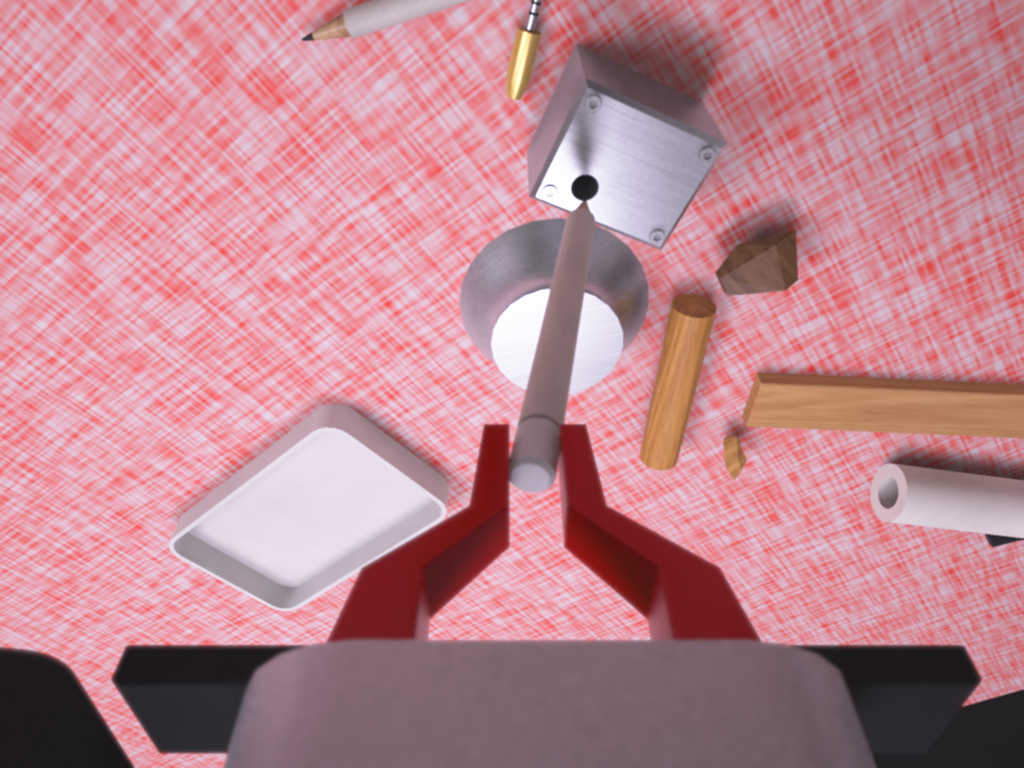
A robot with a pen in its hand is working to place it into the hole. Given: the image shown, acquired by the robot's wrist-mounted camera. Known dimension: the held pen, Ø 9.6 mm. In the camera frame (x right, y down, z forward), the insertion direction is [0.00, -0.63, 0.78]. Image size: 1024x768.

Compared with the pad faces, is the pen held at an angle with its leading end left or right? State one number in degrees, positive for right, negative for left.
9

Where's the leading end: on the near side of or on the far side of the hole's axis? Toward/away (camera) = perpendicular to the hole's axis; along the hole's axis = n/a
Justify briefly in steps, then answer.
Leading end at [585, 200], hole at [584, 187]
Gap along the axis ≈ 8.0 mm
Pushed straight in, it lands at [583, 190]
Its miss has a component of 2.1 px to the far side
Scale that way ≈ 2.67 px/mm
Offset = 2.1 / 2.67 = 0.8 mm
Answer: Far side

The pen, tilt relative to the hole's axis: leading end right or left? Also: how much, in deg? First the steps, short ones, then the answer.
Leading end at [585, 200]
50 mm back along its center line: [572, 266]
If it were straight, that would be at [598, 274]
The difference has a component of 24.8 px left
At about 3.49 px/mm, that's 24.8 / 3.49 = 7.1 mm
Its back end leans asin(7.1 / 50) = 8° that way, so its leading end points right
Answer: Right, 8°

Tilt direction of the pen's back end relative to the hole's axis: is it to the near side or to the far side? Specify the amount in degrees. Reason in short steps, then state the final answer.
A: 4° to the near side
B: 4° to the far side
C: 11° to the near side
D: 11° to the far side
Leading end at [585, 200]
50 mm back along its center line: [572, 266]
If it were straight, that would be at [598, 274]
The difference has a component of 11.8 px to the near side
At about 3.01 px/mm, that's 11.8 / 3.01 = 3.9 mm
Its back end leans asin(3.9 / 50) = 4° that way, so its leading end points to the far side
Answer: A
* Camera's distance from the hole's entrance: 26.6 cm
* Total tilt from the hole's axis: 9°
